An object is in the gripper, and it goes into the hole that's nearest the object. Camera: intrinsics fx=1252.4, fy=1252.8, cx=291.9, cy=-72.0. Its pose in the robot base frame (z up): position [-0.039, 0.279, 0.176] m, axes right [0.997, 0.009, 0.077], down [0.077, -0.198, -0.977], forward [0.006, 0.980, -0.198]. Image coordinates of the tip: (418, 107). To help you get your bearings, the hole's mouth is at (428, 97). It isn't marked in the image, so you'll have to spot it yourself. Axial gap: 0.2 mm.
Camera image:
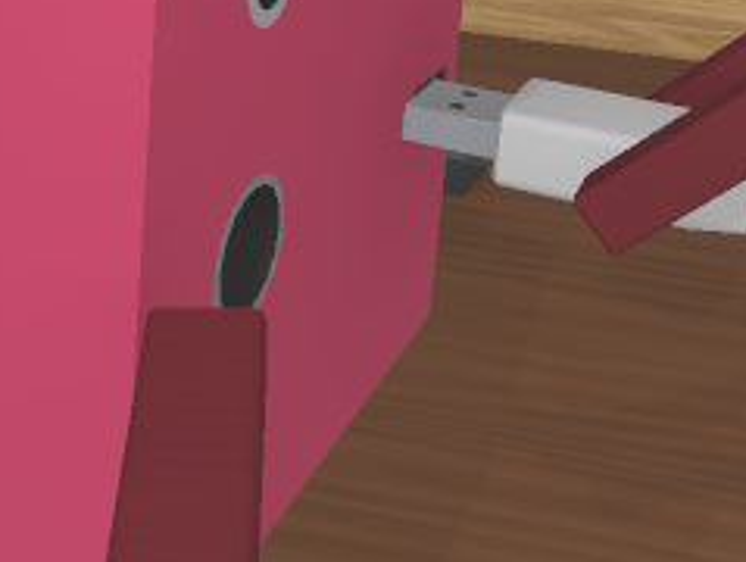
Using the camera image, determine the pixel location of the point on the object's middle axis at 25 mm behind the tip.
(620, 151)
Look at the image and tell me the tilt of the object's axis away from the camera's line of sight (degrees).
73.9°
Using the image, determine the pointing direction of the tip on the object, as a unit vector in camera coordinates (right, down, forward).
[-0.91, -0.15, 0.39]
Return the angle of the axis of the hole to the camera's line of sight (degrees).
74.5°
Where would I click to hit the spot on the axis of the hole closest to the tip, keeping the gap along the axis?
(430, 97)
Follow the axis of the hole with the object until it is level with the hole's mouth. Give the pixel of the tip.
(416, 107)
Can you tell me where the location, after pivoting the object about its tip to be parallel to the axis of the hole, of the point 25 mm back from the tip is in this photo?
(620, 151)
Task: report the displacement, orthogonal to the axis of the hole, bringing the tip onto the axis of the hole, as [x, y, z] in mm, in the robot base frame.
[1.9, 4.4, 0.0]
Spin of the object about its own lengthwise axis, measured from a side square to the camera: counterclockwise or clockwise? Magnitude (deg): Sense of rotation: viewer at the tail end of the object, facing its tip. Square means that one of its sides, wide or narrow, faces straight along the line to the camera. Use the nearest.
counterclockwise, 19.9°
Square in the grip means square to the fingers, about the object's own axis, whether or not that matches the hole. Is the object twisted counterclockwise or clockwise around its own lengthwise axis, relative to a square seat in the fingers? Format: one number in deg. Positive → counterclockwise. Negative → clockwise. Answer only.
0.0
